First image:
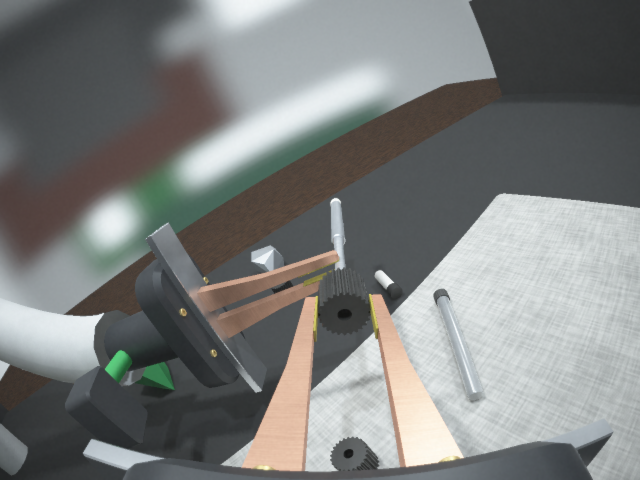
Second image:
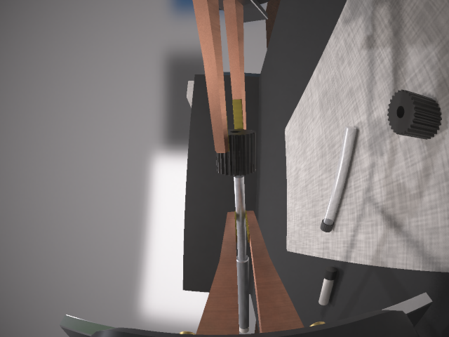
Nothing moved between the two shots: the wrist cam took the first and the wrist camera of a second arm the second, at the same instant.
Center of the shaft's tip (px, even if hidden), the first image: (341, 286)
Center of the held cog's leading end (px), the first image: (341, 287)
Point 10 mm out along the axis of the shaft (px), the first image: (342, 296)
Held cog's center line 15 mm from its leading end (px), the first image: (343, 305)
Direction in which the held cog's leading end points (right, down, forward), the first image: [0.00, -0.39, 0.92]
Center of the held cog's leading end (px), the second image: (236, 169)
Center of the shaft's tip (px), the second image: (238, 176)
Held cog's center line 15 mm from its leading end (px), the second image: (235, 144)
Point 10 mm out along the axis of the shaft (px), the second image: (238, 160)
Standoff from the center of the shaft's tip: 4 mm
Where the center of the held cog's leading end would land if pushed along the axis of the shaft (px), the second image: (236, 176)
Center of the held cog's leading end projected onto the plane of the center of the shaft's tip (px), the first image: (341, 283)
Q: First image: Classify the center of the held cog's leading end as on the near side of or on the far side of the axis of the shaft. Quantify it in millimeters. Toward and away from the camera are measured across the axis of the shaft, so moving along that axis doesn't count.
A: 2 mm to the near side
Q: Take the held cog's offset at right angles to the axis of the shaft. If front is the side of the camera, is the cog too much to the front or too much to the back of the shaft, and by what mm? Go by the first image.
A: Too much to the front, 2 mm.
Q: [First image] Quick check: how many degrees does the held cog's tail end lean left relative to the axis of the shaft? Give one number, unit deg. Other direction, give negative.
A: -1
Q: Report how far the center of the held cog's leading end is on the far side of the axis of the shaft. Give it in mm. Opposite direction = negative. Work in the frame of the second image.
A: 1
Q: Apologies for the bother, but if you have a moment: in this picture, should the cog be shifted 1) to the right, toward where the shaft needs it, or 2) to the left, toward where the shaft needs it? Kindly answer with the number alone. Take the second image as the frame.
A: 1
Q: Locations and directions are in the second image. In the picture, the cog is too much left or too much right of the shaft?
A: Too much left
